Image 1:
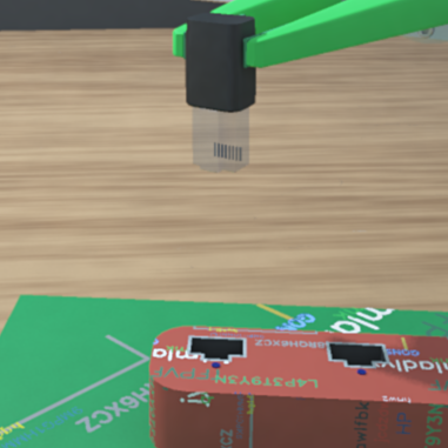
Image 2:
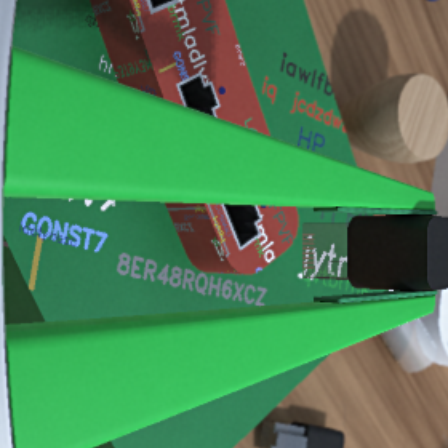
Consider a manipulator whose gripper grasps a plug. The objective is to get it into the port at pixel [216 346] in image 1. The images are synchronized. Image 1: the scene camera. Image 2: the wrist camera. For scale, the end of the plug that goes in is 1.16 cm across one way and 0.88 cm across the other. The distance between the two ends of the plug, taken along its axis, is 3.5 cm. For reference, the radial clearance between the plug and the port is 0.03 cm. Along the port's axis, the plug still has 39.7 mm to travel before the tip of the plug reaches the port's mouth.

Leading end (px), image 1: [220, 164]
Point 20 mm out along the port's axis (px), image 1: [218, 268]
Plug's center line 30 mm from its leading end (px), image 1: [220, 40]
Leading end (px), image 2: [311, 250]
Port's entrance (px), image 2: [241, 219]
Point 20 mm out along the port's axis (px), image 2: [293, 218]
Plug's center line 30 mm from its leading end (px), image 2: [421, 252]
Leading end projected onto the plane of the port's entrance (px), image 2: [201, 248]
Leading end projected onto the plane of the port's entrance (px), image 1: [218, 315]
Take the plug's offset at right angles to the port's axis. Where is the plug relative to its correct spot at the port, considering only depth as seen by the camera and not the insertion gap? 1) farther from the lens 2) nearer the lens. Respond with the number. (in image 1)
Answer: 1
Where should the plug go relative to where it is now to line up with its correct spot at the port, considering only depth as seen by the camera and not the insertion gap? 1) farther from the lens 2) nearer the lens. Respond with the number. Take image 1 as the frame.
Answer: 2
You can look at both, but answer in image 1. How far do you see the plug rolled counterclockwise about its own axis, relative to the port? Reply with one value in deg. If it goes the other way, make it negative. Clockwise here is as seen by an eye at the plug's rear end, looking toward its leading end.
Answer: -29
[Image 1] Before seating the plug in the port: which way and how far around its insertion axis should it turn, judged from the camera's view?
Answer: counterclockwise 29°
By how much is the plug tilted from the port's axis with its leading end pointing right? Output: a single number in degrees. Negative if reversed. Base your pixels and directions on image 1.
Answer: +1
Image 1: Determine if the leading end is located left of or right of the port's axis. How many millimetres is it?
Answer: Right, 0.2 mm
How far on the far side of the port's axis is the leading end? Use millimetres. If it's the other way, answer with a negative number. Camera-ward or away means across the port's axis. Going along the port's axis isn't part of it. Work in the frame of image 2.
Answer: -13.5
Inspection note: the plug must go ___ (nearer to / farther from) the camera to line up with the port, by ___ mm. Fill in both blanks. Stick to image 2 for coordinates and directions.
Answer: Farther from, 13.5 mm
